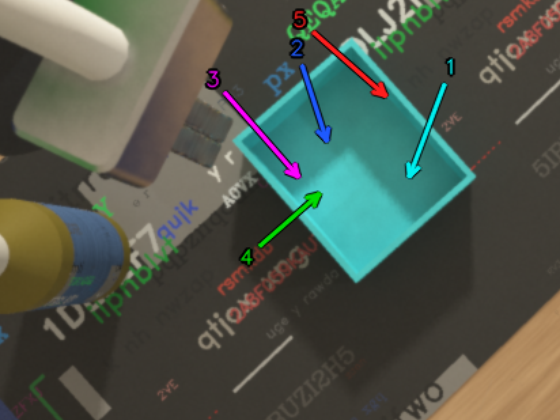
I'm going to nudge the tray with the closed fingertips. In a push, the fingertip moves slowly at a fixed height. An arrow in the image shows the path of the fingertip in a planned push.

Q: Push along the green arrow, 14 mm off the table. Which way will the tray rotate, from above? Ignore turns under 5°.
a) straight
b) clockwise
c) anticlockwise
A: a
